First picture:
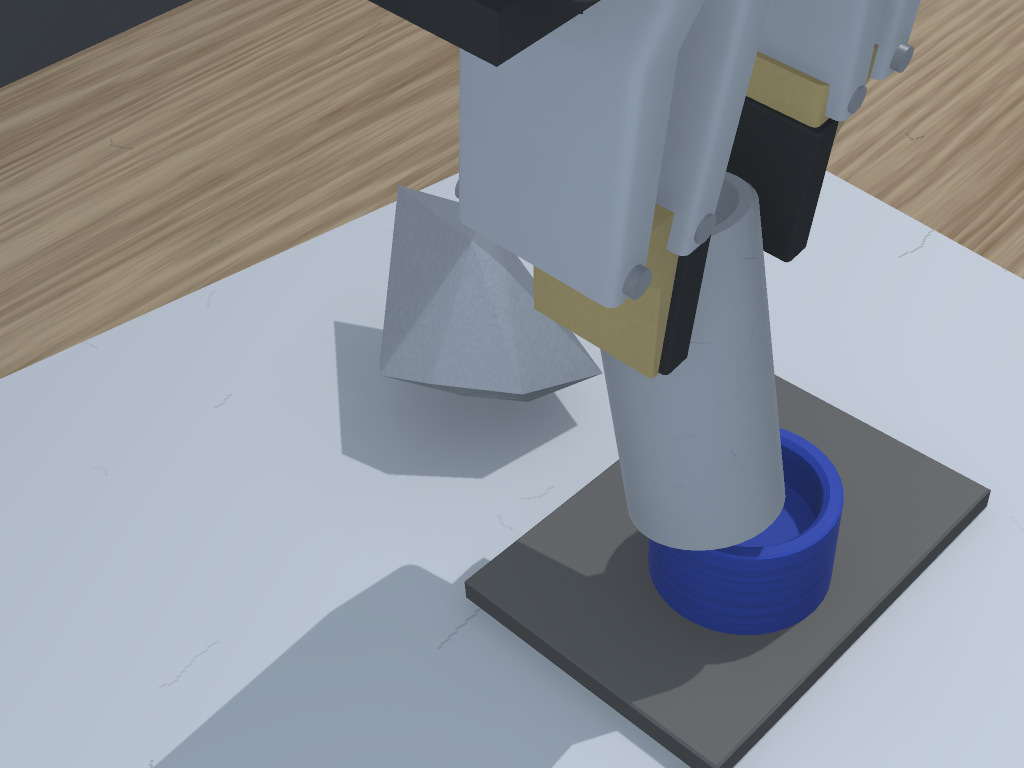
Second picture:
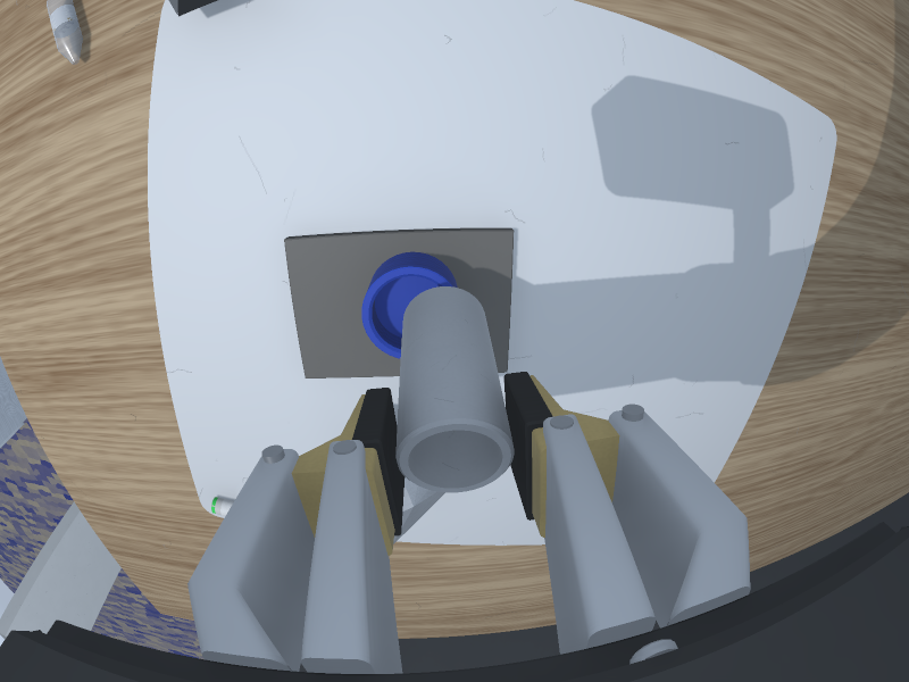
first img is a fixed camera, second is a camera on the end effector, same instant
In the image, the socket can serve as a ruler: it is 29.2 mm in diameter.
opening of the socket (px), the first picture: (746, 485)
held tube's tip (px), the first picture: (705, 497)
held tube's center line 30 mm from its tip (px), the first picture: (687, 363)
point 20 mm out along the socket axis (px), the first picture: (753, 408)
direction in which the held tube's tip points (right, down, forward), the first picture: [0.18, 0.82, 0.55]
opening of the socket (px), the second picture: (411, 315)
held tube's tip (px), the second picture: (444, 322)
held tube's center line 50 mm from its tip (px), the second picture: (452, 429)
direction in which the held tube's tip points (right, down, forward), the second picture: [-0.06, -0.59, 0.81]
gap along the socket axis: 5 mm
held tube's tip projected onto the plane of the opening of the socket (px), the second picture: (443, 317)
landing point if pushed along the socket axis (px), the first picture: (704, 516)
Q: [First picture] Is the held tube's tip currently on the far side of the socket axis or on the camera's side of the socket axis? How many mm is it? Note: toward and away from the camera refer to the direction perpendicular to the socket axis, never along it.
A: camera's side, 9 mm
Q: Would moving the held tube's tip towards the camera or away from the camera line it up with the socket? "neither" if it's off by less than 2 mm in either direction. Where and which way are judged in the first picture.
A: away
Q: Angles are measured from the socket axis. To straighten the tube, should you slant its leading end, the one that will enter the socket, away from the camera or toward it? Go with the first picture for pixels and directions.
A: away
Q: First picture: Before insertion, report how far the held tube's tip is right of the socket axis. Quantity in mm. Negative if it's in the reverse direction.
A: -7
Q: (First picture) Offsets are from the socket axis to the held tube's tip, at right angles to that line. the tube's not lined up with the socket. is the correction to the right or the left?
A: to the right
